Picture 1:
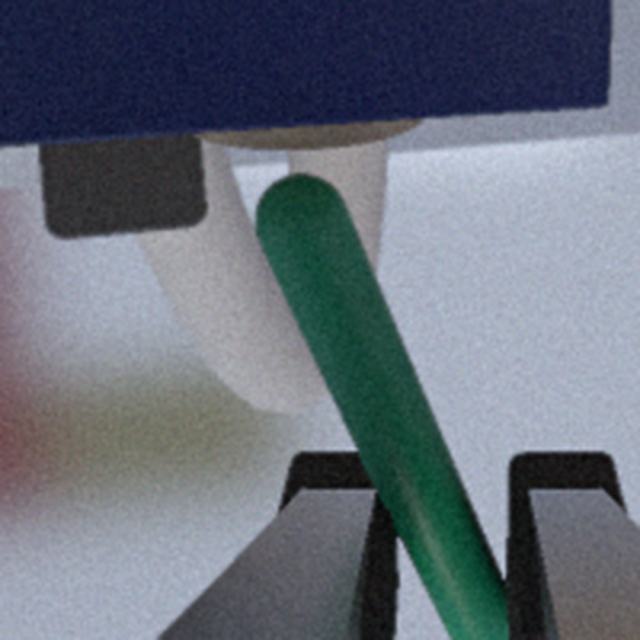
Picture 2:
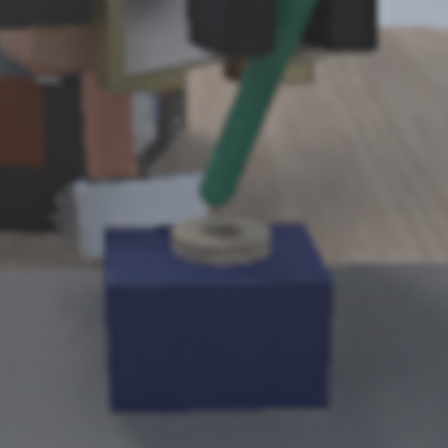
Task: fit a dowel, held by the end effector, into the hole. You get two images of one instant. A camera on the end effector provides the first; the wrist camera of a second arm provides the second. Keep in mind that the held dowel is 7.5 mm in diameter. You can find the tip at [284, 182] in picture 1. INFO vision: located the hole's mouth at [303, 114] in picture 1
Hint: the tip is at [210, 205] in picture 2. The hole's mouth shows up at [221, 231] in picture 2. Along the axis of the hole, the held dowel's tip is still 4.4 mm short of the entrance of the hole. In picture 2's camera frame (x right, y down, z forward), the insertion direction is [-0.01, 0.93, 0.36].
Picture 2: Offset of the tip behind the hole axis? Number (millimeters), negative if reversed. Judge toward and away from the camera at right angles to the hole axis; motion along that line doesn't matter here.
3.1
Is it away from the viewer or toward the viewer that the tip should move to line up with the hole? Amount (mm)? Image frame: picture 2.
Toward, 3.1 mm
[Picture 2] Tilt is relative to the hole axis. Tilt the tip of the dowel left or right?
Right
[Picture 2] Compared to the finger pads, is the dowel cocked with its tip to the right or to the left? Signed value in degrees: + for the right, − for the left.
-17
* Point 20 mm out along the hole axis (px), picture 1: [313, 346]
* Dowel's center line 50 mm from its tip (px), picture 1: [472, 600]
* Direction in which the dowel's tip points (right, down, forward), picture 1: [-0.30, -0.81, -0.50]
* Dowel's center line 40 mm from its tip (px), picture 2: [284, 23]
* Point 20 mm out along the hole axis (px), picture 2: [222, 132]
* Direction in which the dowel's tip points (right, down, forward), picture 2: [-0.35, 0.83, 0.43]
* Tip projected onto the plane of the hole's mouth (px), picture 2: [210, 226]
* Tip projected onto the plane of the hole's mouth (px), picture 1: [282, 127]
